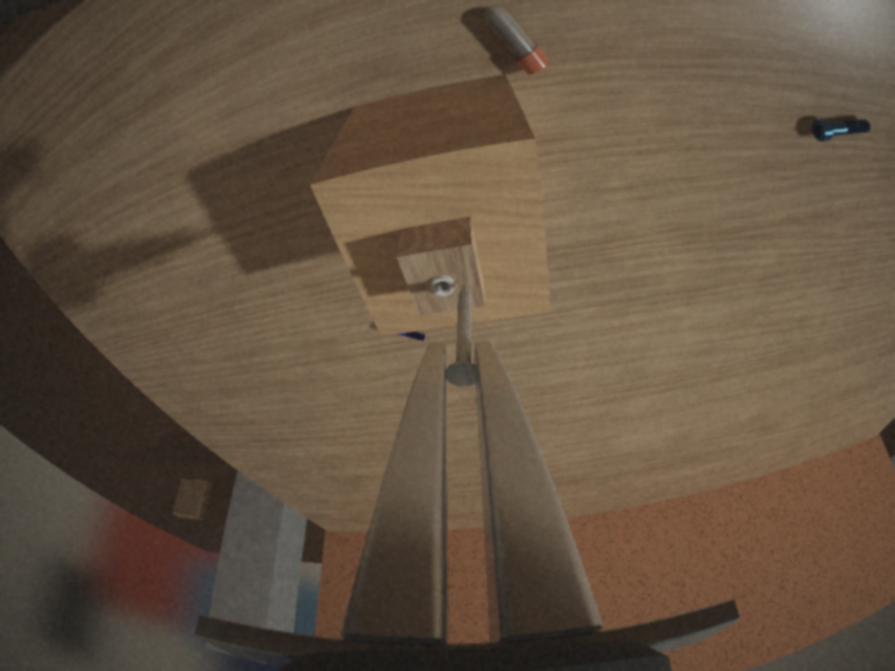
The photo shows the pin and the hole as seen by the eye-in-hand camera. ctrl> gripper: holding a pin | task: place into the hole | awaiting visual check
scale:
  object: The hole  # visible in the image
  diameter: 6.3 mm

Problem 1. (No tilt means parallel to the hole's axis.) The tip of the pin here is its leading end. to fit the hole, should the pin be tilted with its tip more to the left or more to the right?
left
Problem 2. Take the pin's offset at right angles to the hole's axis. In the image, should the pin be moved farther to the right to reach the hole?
No
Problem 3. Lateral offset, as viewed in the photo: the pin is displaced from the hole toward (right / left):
Right
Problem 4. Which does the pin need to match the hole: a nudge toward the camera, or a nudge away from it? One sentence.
It needs a nudge away from the camera.
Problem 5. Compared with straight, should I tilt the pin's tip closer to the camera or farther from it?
Closer to the camera.
